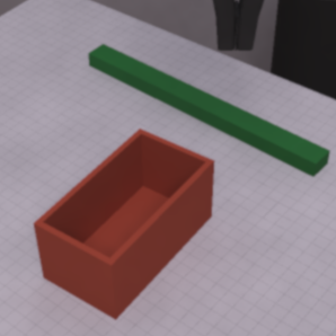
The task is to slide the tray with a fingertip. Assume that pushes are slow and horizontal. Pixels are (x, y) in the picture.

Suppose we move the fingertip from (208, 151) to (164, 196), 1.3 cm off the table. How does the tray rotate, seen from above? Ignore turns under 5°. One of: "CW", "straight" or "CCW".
straight
